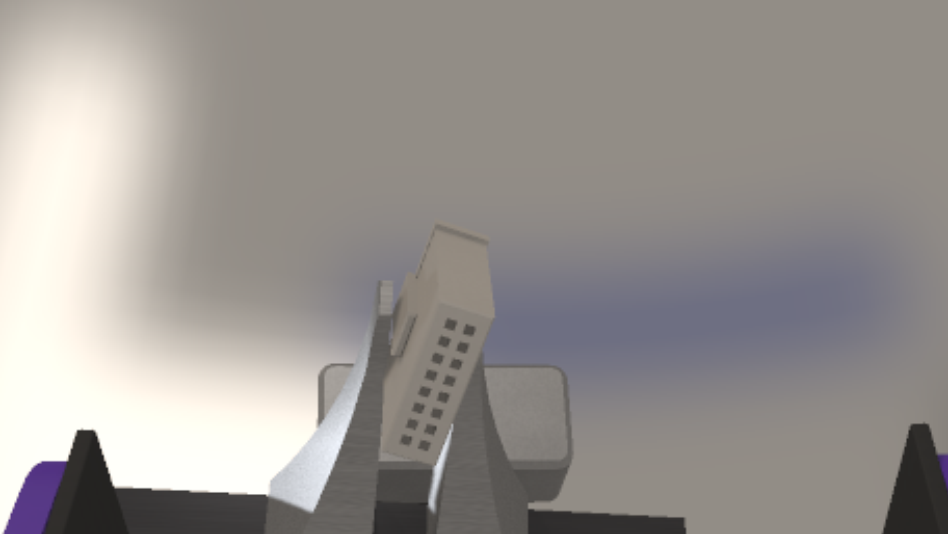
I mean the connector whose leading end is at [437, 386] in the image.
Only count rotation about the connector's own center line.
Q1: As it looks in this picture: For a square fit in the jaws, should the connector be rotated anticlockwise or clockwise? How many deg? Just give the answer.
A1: anticlockwise, 14°

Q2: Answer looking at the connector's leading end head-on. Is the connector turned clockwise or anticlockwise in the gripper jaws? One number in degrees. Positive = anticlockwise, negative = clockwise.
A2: -14

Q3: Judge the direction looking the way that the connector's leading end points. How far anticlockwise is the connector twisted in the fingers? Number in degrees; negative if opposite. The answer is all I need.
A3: 14

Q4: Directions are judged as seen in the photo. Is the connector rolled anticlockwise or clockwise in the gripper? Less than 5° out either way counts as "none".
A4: clockwise
